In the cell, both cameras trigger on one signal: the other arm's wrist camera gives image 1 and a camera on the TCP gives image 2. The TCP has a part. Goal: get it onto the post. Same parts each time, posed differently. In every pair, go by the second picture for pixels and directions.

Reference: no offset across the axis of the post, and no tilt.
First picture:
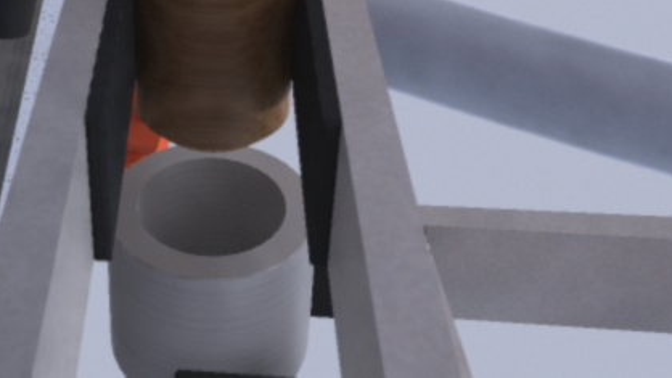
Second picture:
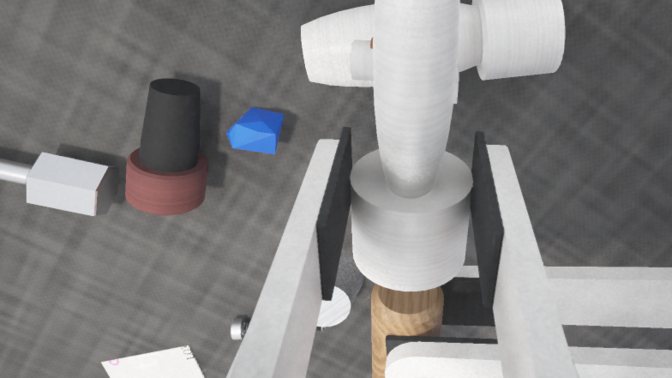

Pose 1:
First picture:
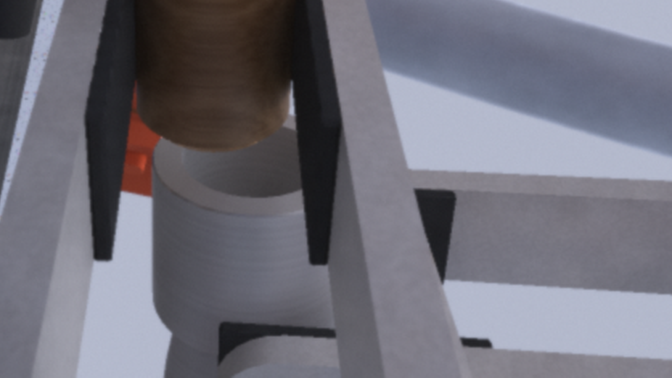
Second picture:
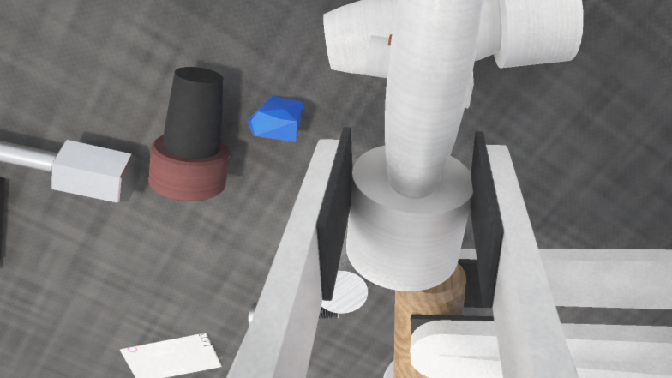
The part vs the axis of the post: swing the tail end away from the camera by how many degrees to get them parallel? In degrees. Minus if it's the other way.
0

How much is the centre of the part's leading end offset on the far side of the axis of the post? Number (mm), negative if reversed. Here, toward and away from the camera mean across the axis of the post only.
-5.8
